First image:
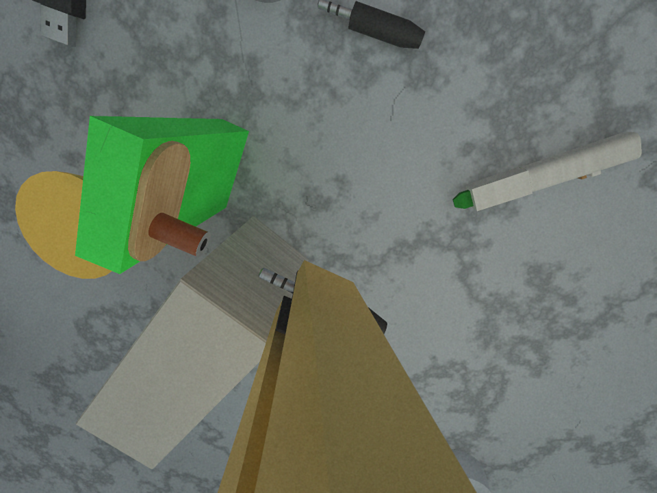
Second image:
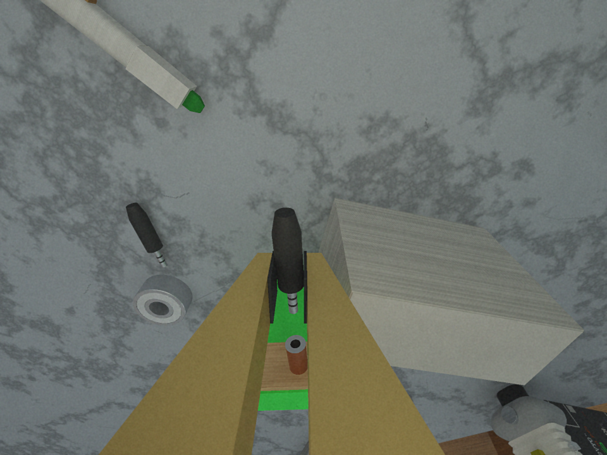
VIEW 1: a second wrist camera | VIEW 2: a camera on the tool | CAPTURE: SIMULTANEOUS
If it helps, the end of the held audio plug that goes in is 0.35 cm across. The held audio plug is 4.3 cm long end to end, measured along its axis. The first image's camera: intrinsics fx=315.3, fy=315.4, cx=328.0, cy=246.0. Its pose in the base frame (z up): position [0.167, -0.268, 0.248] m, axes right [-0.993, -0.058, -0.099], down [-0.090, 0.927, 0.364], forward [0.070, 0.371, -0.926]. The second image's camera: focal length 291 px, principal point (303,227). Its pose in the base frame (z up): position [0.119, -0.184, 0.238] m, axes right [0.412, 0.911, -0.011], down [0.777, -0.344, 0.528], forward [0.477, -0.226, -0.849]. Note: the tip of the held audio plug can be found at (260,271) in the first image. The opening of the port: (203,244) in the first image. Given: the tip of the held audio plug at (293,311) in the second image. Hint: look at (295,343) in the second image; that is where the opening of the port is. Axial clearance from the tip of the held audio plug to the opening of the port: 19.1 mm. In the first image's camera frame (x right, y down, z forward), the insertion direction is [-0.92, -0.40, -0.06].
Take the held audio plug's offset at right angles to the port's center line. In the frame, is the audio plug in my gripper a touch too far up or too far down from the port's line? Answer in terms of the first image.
down
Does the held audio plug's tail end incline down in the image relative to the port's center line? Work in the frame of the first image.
yes
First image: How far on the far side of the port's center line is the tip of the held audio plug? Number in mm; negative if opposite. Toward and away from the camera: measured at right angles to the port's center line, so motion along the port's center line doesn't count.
1
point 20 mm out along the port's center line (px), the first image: (263,270)
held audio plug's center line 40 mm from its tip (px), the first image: (374,326)
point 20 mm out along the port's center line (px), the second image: (290,309)
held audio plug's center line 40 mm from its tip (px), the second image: (285,221)
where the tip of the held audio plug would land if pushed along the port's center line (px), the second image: (298,343)
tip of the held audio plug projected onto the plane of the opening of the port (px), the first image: (202,247)
